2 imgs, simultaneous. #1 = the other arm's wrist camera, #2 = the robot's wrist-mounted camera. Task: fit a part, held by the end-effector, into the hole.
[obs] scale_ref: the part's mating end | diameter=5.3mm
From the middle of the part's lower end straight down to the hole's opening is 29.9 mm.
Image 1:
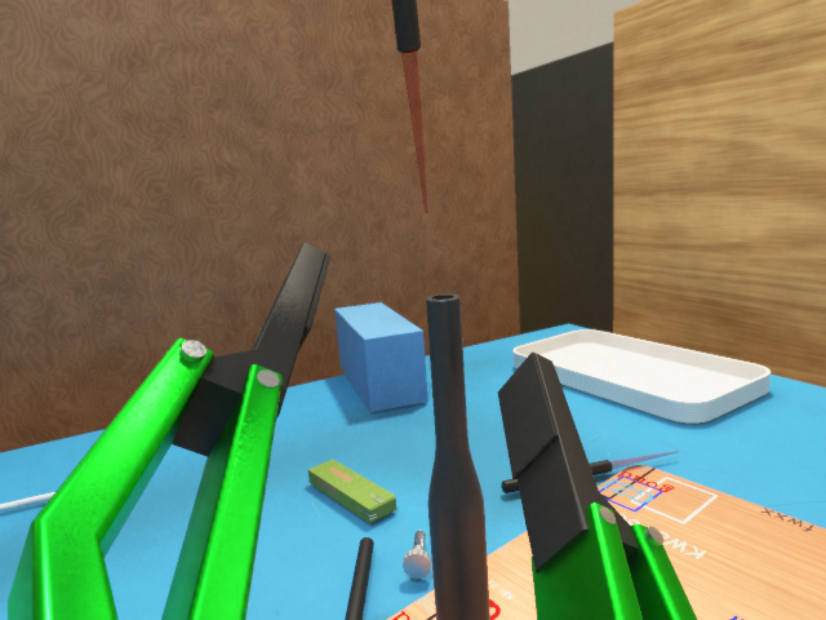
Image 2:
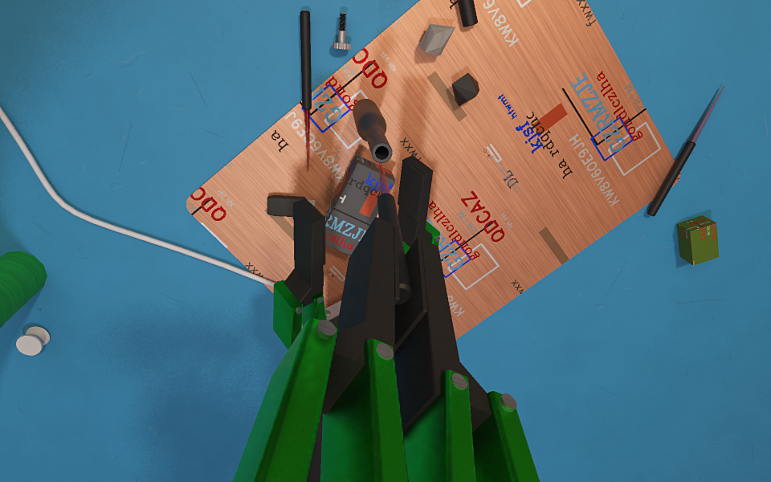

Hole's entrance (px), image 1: [442, 297]
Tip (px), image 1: [426, 212]
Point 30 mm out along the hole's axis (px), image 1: [437, 211]
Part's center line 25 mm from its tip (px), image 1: [418, 138]
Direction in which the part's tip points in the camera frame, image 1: [0.11, 0.95, 0.29]
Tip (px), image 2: [380, 161]
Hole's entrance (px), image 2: [382, 152]
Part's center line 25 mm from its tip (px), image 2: [382, 178]
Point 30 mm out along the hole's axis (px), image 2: [387, 166]
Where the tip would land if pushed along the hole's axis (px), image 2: [375, 148]
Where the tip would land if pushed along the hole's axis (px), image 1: [432, 296]
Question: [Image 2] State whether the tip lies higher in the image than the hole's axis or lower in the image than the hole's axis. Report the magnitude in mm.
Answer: 2.4 mm higher
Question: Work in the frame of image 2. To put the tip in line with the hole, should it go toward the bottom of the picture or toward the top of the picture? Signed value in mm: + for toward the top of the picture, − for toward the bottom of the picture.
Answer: -2.4
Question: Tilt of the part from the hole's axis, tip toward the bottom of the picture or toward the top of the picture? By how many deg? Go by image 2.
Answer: 5° up
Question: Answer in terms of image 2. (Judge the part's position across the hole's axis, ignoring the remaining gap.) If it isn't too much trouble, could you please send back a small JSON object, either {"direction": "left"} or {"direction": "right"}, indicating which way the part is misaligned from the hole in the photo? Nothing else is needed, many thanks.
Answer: {"direction": "left"}
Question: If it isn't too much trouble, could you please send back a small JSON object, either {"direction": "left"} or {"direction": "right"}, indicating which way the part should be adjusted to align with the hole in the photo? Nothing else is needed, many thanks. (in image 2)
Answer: {"direction": "right"}
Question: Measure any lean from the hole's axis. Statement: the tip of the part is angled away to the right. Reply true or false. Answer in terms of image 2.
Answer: true
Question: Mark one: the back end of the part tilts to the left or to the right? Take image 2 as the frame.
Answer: left
